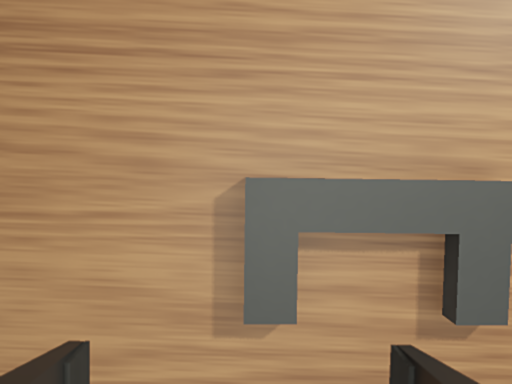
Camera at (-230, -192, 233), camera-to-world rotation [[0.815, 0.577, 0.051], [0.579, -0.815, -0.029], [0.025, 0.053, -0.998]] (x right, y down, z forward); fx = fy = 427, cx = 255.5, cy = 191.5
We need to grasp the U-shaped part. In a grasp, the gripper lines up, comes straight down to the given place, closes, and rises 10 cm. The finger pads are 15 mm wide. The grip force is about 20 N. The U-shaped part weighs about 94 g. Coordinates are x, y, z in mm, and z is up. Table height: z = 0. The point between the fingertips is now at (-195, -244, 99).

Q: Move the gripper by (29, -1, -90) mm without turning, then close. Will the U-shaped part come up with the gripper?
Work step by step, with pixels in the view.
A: Open fingertips: (196, 318) and (375, 321)
Their height above the table: 9 mm
Way in: clear.
The fingers overlap it by 7 mm from their tips.
Width at the pads: 28 mm
Once gripped, the pads press on it head-on.
Weight: about 94 g
Center of mass: (374, 234), 71 mm horizontally from the middle of where it's gripped
The pads can hold that.
Answer: Yes

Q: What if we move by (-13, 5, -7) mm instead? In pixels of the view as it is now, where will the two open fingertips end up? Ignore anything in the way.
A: (73, 320) and (360, 323)

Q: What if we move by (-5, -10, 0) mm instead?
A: (60, 380) and (359, 383)
